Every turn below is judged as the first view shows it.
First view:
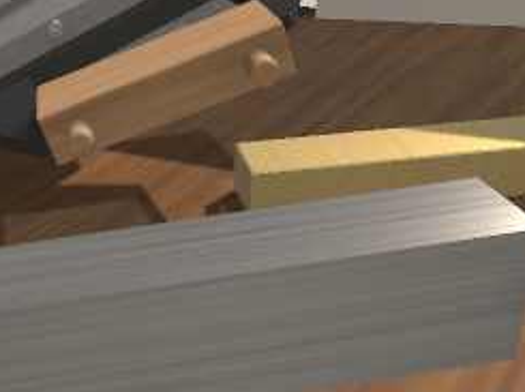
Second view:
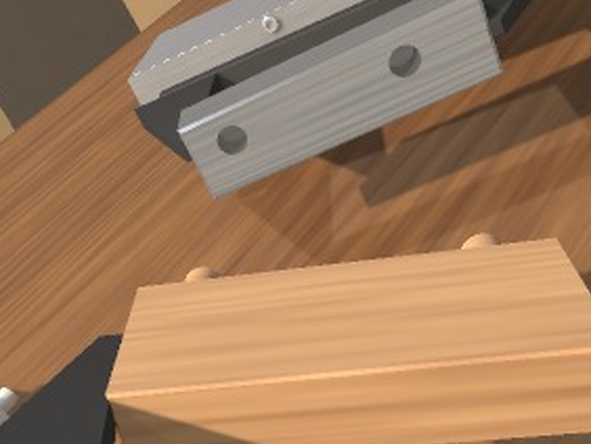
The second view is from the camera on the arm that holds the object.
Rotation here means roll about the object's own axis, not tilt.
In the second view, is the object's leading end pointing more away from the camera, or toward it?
away
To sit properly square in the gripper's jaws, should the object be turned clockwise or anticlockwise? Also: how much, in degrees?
anticlockwise, 5 degrees
